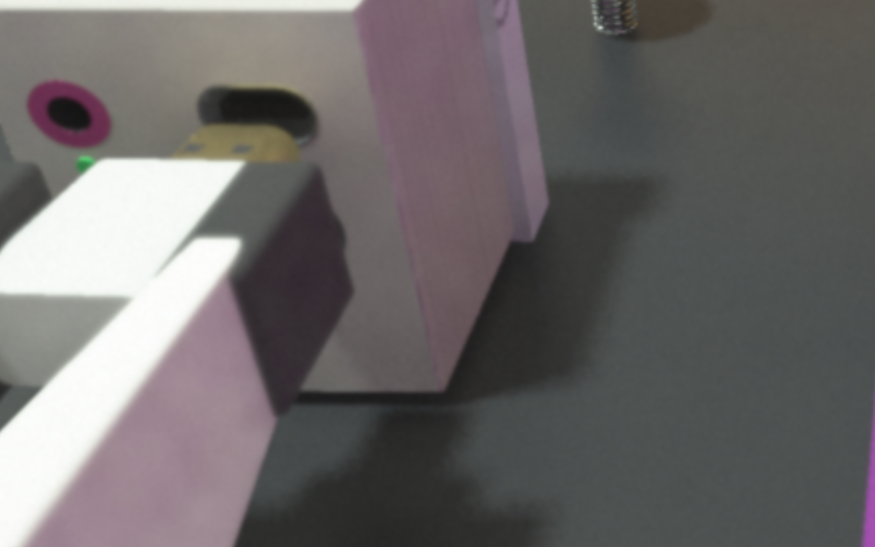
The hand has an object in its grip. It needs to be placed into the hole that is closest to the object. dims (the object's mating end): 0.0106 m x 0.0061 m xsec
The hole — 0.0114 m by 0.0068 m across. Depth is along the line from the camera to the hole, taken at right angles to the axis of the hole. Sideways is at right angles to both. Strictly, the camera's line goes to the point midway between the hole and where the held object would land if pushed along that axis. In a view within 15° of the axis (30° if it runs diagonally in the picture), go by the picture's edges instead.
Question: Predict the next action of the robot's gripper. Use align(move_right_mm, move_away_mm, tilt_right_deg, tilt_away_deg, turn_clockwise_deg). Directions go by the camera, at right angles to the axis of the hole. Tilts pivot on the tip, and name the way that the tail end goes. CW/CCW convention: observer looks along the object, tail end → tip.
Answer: align(-1.4, -1.7, 2, 0, 0)
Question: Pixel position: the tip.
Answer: x=248, y=150
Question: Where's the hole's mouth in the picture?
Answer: x=258, y=115
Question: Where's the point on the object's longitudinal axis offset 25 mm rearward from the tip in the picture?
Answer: x=85, y=324
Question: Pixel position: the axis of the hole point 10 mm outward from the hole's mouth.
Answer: x=206, y=175
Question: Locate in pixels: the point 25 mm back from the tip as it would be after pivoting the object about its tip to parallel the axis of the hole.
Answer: x=96, y=331
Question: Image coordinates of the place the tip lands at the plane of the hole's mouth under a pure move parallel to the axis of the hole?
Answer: x=261, y=134
